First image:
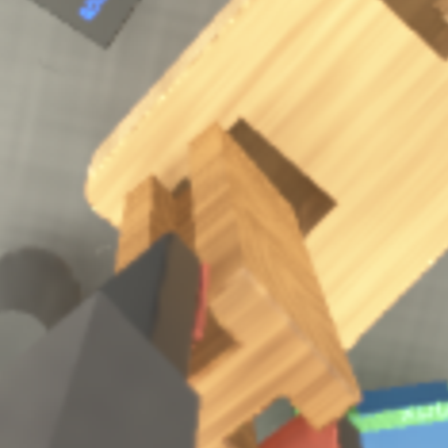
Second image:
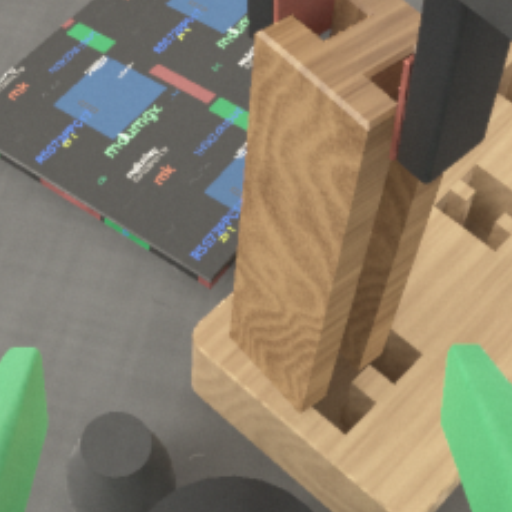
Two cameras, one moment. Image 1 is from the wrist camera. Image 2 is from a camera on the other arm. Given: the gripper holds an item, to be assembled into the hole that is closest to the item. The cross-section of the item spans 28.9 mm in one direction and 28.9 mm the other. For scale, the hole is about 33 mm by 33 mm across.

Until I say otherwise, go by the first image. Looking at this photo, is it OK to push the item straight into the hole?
Not yet. Roll the item 7.9° counterclockwise, as seen from its tail end. Shift the item 8.3 mm right and 3.6 mm to the far side. Then push it straight in.
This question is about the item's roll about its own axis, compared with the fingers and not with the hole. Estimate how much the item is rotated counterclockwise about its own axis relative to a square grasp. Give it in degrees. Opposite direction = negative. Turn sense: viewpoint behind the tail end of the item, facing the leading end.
-1.3
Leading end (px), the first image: (208, 200)
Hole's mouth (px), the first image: (244, 208)
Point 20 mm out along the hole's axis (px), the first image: (249, 232)
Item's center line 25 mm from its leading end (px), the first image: (212, 230)
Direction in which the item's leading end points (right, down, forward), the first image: [-0.03, -0.26, 0.97]
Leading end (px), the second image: (305, 346)
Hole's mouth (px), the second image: (338, 355)
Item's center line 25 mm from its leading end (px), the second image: (316, 297)
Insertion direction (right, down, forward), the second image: [0.02, 0.49, 0.87]
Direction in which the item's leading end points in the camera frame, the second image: [0.02, 0.49, 0.87]
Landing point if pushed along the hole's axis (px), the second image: (305, 347)
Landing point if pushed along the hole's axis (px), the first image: (208, 200)
